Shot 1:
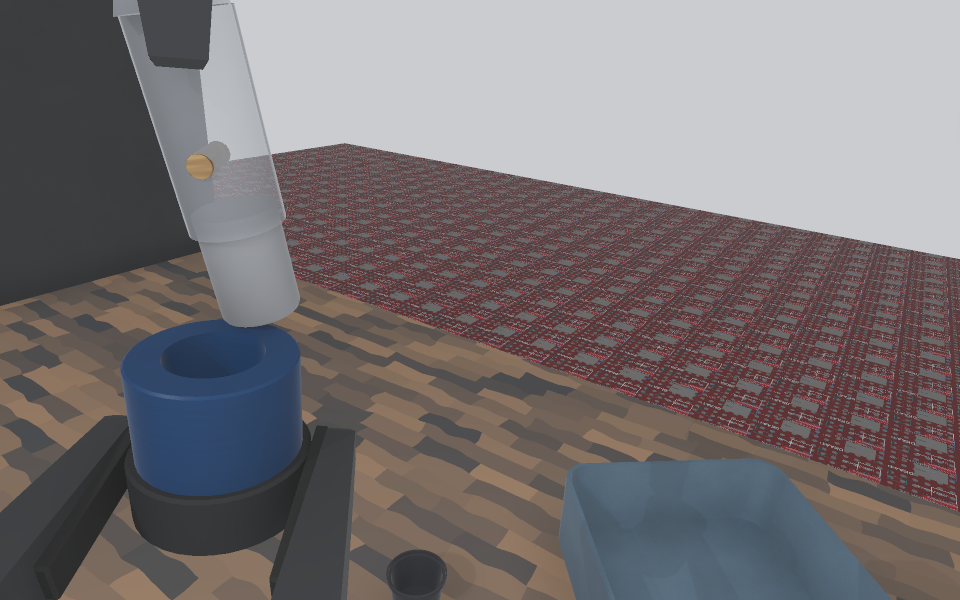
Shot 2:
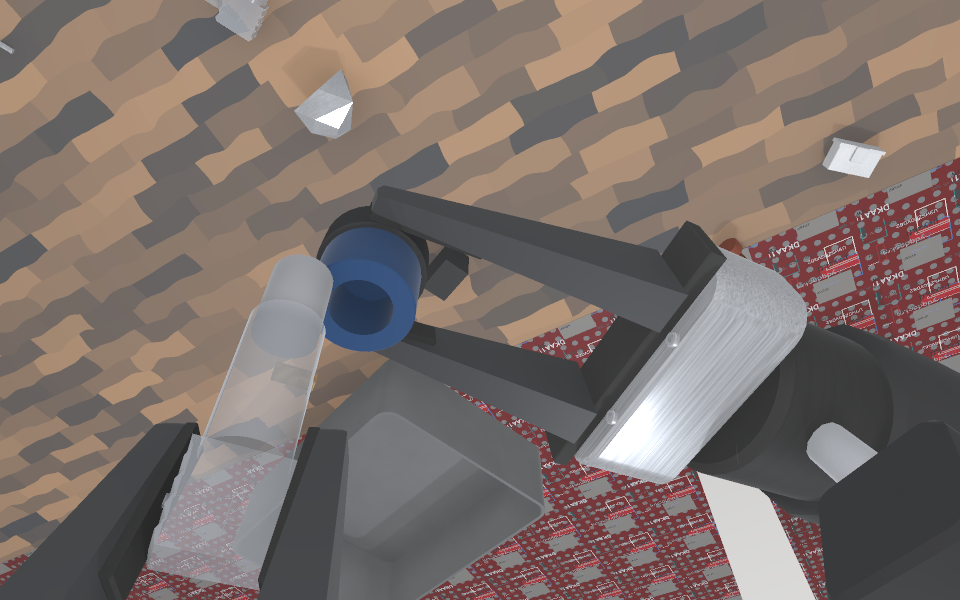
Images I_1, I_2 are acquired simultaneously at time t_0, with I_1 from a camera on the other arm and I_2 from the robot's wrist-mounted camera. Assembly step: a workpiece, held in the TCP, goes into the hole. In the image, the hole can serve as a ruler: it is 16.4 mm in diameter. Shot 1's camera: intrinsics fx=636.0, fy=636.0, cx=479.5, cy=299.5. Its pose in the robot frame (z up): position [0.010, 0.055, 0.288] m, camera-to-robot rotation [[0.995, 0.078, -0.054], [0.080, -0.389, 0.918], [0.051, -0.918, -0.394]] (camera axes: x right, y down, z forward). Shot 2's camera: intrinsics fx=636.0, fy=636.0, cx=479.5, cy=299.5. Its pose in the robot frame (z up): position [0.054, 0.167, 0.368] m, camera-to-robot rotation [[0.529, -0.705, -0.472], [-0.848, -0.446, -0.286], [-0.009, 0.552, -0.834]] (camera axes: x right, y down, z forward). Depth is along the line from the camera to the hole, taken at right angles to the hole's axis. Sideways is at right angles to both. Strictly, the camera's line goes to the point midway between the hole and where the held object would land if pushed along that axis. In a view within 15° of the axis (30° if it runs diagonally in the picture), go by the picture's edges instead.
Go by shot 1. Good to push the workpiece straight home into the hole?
No. Tilt the workpiece's rear end 11° right, pivoting on its tip. Shift the workpiece 8.4 mm left and 13.7 mm closer to the camera. Then guide it straight in.
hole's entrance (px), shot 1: [214, 353]
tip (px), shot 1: [262, 308]
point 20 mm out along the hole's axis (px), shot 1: [204, 239]
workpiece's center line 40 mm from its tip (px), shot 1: [200, 90]
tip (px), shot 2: [303, 276]
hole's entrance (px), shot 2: [360, 308]
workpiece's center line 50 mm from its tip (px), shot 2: [247, 453]
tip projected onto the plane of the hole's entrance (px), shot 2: [305, 273]
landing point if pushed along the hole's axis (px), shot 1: [262, 316]
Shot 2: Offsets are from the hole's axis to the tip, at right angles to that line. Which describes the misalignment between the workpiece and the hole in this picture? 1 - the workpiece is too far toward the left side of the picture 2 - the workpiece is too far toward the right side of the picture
1
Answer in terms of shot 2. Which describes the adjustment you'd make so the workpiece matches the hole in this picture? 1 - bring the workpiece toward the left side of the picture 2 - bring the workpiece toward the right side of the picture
2
